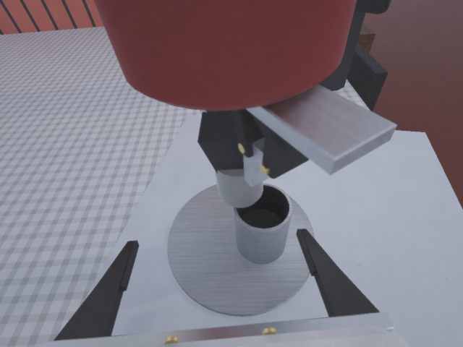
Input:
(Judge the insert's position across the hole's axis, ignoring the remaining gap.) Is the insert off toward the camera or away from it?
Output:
away
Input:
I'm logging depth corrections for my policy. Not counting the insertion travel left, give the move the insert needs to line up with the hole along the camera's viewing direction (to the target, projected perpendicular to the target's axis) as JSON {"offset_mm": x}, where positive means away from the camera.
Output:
{"offset_mm": -8}
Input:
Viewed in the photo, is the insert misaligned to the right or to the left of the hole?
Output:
Left
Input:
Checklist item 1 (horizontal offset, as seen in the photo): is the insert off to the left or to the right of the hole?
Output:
Left
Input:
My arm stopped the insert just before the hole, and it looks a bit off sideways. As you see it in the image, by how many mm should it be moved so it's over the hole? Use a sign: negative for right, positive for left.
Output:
-14 mm
